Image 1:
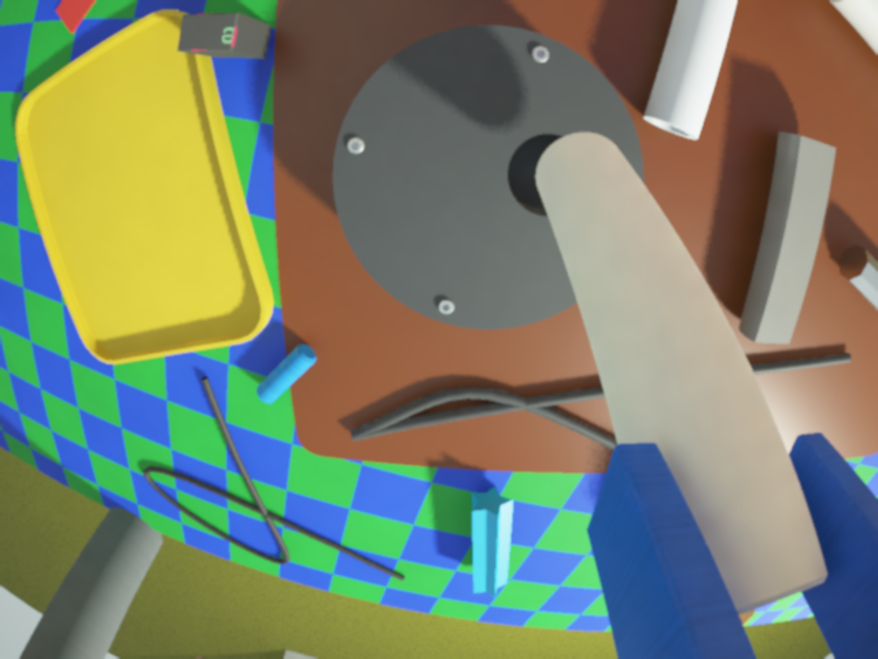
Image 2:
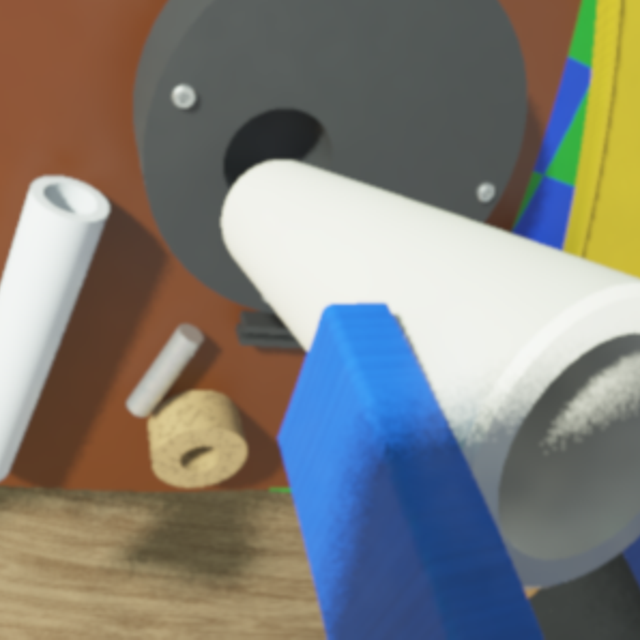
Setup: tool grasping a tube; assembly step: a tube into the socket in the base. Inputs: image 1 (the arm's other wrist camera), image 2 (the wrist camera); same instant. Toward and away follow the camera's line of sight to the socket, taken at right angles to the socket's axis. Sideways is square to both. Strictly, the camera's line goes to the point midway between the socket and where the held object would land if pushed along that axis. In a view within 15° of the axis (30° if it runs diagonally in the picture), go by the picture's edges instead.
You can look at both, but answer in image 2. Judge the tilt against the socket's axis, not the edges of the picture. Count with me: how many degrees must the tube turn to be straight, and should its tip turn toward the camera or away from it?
21 degrees, toward the camera.

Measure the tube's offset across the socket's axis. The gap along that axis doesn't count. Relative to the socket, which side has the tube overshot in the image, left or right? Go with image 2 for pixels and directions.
Left

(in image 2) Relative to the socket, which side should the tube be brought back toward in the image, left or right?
Right
